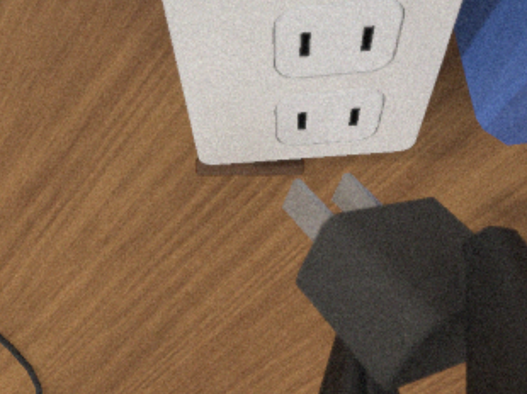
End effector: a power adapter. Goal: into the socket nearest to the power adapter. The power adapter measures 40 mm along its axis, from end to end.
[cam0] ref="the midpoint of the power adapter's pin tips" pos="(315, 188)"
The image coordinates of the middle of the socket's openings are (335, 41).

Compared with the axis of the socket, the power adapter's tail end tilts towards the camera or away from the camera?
towards
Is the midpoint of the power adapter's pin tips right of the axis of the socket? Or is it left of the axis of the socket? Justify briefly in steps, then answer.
Tip at (315, 188), socket at (335, 41)
Gap along the axis ≈ 34.1 mm
Pushed straight in, it lands at (305, 45)
Its miss has a component of 30.9 px left
Scale that way ≈ 4.94 px/mm
Offset = 30.9 / 4.94 = 6.3 mm
Answer: left
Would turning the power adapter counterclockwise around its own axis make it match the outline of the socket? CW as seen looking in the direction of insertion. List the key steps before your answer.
Across its tip, its midline runs from (309, 201) to (321, 174)
Matched to the socket, that would run from (315, 199) to (314, 177)
So it's rolled about 28° clockwise
Answer: yes
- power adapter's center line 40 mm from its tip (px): (461, 339)
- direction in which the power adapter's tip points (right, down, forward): [-0.48, -0.71, 0.52]
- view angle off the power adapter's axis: 57°
